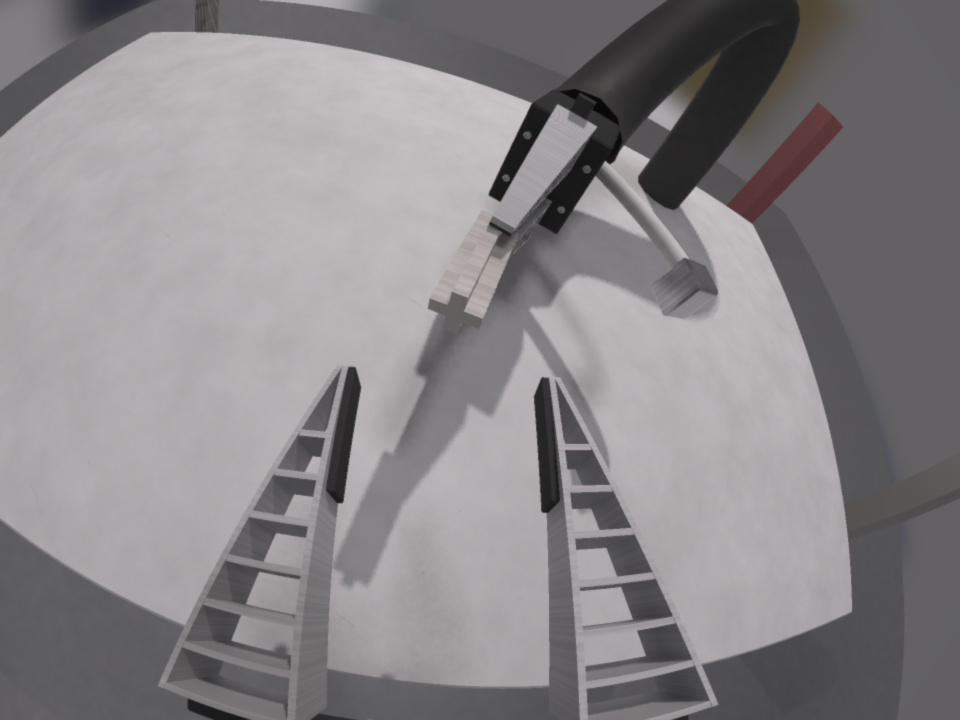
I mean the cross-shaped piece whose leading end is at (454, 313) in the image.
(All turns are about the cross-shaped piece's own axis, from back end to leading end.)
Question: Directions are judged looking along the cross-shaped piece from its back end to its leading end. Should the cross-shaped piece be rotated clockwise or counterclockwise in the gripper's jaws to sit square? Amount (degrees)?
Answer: Counterclockwise, 7.0°
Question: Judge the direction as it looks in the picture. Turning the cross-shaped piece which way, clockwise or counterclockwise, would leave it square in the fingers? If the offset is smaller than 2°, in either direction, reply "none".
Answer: Clockwise
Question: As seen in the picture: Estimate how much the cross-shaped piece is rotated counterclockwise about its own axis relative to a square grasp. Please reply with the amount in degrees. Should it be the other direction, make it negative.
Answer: +7.0
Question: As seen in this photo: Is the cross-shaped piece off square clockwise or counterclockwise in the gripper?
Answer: Counterclockwise
